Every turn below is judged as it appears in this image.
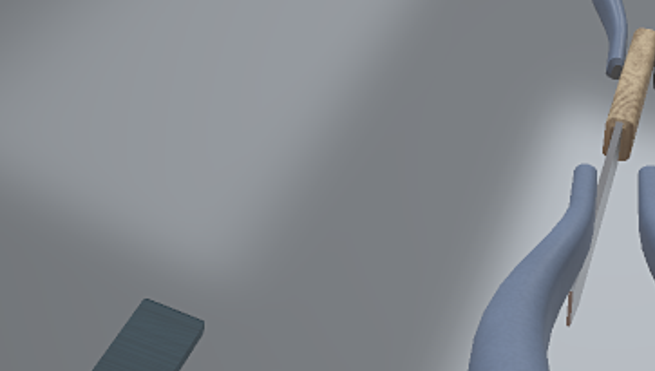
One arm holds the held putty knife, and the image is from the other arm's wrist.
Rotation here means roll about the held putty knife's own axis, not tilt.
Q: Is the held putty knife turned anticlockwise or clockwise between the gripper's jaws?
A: Anticlockwise
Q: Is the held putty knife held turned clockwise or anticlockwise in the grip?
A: Anticlockwise
